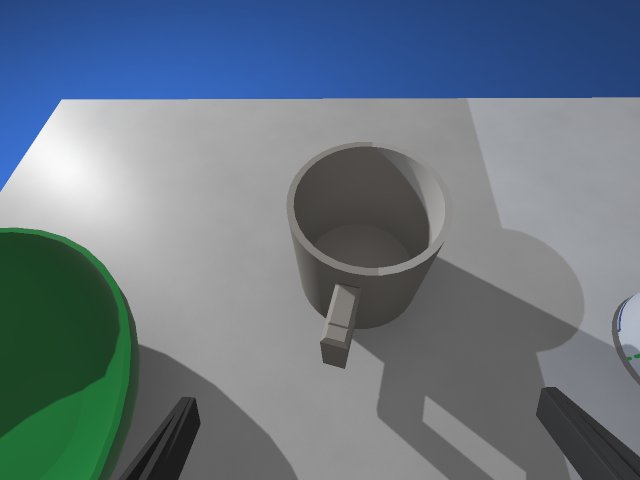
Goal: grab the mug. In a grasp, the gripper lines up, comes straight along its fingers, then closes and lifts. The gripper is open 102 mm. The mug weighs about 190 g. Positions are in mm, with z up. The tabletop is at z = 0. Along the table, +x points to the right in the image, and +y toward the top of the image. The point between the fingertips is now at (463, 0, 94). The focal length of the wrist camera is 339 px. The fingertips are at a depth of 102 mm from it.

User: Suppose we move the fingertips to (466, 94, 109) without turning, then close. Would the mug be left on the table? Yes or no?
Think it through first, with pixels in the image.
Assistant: Open fingertips: (236, 152) and (488, 141)
Their height above the table: 109 mm
Way in: clear.
Between the pads: nothing. They close 35 mm to the side of it.
Answer: Yes
